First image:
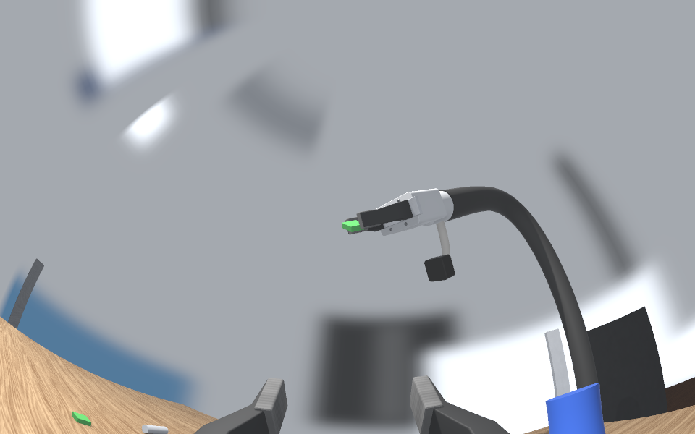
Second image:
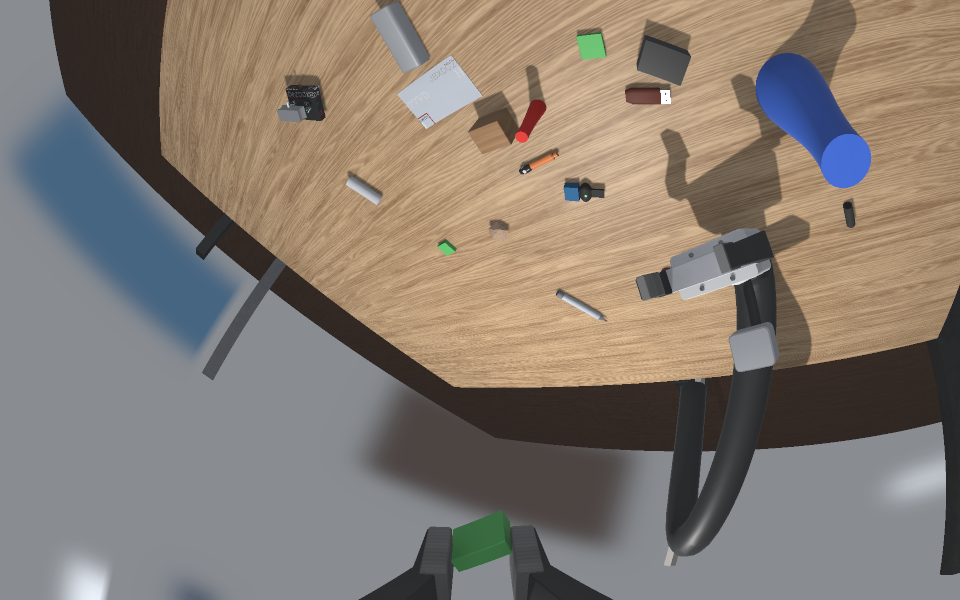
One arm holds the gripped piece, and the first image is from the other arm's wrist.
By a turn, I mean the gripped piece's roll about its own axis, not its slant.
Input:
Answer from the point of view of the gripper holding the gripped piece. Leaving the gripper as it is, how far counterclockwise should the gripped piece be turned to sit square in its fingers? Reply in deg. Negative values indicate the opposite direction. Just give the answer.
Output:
-27
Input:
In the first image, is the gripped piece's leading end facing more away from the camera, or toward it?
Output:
toward
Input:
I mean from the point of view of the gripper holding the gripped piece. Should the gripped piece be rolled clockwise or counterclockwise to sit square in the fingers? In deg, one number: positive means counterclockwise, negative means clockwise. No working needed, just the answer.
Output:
-27
